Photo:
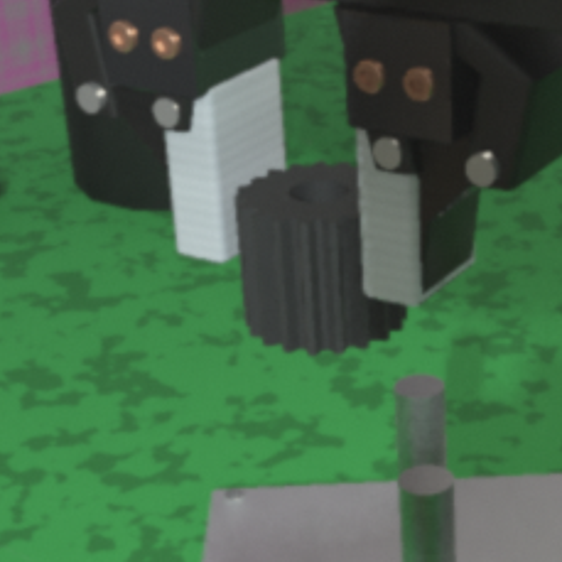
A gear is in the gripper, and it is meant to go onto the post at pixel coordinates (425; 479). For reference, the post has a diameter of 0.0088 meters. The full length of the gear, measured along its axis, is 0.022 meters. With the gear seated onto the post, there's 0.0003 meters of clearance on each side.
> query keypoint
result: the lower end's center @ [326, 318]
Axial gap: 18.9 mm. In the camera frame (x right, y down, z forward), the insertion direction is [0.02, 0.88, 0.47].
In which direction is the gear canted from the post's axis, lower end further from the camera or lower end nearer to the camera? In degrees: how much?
0 degrees

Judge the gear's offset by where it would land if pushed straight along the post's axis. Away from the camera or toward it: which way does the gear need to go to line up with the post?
toward

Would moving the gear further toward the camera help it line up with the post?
Yes

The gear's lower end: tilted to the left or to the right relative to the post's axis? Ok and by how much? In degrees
0 degrees

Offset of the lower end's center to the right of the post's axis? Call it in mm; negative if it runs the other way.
-14

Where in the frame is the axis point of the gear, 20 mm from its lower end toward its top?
[319, 203]

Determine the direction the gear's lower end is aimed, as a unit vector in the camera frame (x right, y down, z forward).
[0.01, 0.88, 0.47]

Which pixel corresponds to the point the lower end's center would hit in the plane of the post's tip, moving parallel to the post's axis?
[333, 420]
